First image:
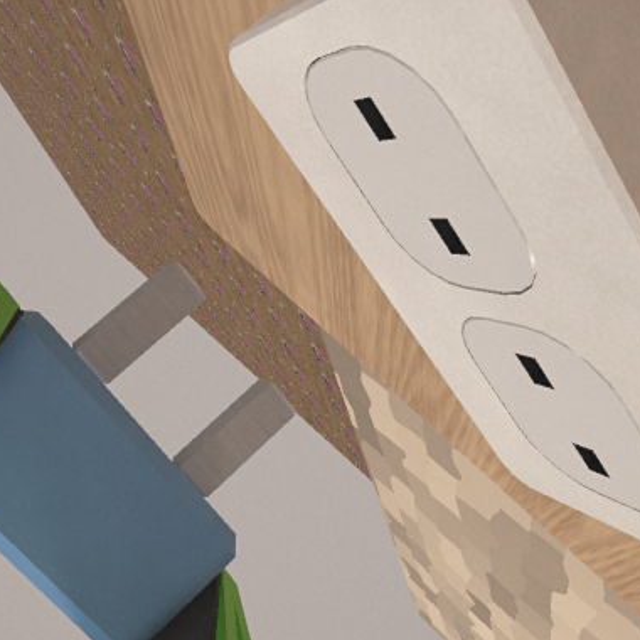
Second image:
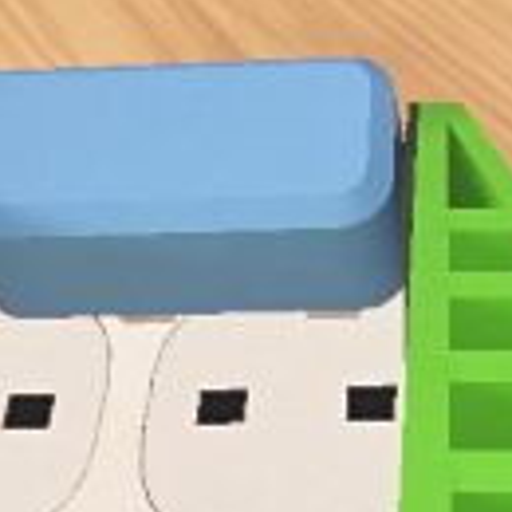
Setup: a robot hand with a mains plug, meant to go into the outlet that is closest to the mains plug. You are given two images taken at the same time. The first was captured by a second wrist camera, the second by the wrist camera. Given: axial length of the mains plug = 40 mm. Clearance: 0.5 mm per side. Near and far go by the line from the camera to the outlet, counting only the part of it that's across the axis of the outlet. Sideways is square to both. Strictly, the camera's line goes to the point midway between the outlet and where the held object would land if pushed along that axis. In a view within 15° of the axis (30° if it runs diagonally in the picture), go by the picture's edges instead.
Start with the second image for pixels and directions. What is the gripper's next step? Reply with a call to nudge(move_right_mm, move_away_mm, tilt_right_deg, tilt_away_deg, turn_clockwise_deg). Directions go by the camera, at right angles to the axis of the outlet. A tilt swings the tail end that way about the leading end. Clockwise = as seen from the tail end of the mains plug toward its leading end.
nudge(-0.2, 0.1, 0, 0, 0)
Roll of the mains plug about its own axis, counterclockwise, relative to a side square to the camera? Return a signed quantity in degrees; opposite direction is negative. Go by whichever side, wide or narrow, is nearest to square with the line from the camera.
-32
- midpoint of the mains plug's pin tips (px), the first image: [236, 338]
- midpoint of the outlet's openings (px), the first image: [413, 180]
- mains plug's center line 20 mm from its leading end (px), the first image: [127, 435]
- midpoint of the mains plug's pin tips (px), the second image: [243, 306]
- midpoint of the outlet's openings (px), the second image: [296, 404]
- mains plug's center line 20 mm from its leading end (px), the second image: [204, 232]
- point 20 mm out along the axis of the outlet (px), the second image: [268, 355]
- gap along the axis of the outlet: 36 mm
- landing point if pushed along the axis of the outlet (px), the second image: [298, 404]
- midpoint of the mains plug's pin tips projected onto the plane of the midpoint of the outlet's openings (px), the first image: [412, 178]
